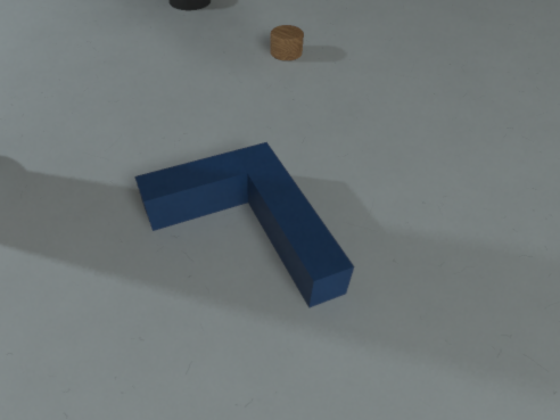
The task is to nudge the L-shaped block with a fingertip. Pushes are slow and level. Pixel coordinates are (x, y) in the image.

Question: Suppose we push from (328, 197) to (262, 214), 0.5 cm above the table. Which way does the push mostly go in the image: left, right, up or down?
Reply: left

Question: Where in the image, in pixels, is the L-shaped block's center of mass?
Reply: (251, 207)

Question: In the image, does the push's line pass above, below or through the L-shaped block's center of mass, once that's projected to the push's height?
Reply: Through it

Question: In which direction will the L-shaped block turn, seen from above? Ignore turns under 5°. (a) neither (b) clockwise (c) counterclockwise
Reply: a
